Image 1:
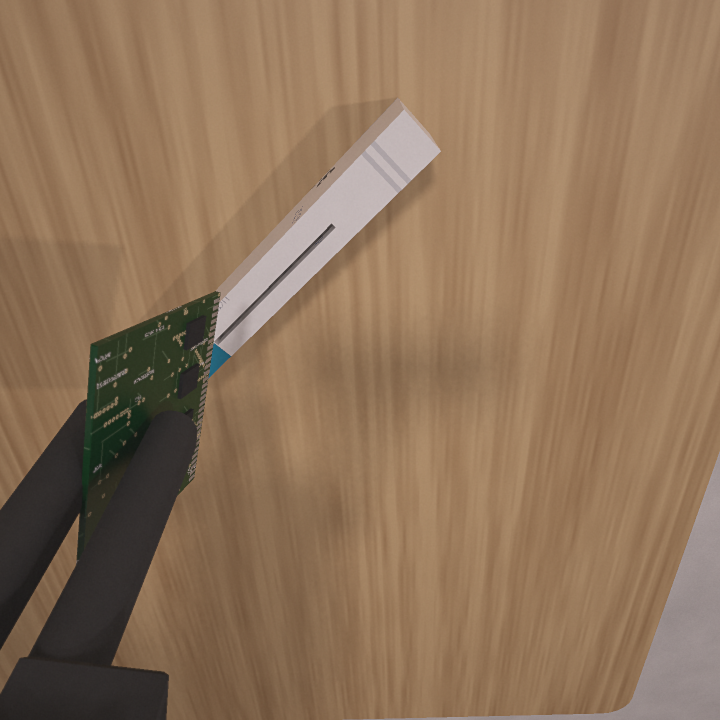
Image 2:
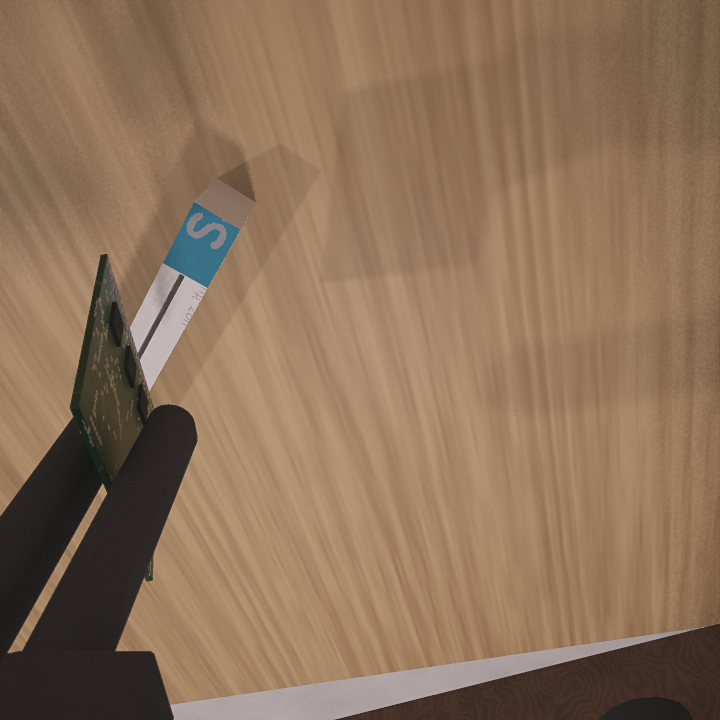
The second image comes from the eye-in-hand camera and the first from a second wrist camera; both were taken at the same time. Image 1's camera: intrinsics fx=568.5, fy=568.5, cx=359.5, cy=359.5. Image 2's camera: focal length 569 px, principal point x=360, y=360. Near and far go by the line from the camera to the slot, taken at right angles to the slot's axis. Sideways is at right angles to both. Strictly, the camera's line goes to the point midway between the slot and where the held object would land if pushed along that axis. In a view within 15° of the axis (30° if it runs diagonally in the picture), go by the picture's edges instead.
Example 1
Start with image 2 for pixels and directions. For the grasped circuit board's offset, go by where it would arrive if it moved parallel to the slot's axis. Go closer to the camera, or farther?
Farther.
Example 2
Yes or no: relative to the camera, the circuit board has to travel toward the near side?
No
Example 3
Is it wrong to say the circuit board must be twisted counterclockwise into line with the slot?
Yes
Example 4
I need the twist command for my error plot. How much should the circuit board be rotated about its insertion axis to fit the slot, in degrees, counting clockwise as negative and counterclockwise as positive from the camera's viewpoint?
-33°
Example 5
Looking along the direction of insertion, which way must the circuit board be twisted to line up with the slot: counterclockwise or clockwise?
clockwise
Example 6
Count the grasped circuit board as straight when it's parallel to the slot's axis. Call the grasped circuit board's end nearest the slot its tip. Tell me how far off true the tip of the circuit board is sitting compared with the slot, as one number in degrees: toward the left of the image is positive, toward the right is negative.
17°
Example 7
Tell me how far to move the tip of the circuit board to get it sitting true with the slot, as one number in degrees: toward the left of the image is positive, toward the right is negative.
-17°
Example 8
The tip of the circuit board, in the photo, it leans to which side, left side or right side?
left
